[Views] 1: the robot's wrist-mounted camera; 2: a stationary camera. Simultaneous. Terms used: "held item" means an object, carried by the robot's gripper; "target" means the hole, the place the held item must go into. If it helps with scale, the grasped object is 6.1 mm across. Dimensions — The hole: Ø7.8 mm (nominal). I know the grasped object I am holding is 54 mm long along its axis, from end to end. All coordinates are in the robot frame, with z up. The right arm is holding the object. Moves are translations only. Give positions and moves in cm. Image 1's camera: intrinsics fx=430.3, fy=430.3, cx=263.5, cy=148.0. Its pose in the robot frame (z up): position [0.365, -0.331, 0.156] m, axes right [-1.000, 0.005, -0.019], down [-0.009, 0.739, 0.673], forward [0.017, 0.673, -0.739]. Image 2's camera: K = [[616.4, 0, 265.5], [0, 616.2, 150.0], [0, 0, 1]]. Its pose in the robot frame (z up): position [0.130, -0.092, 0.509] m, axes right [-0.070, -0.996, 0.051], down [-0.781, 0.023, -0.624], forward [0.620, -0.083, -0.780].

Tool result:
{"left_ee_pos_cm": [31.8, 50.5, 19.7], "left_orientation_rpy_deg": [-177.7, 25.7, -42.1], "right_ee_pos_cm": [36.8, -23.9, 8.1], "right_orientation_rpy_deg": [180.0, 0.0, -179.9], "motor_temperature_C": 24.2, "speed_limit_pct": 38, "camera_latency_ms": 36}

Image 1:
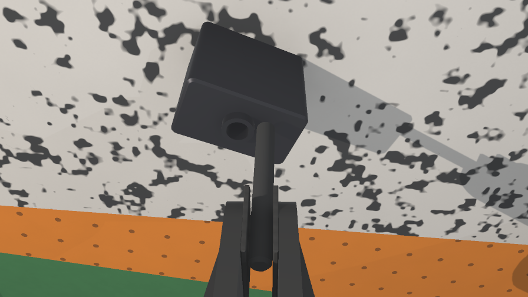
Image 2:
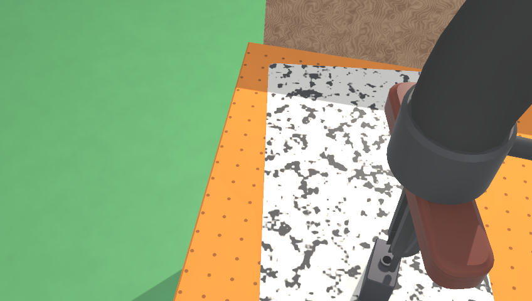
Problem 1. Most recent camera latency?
36 ms

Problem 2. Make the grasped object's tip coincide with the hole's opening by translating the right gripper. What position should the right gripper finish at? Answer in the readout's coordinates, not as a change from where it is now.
[37.8, -23.7, 8.1]
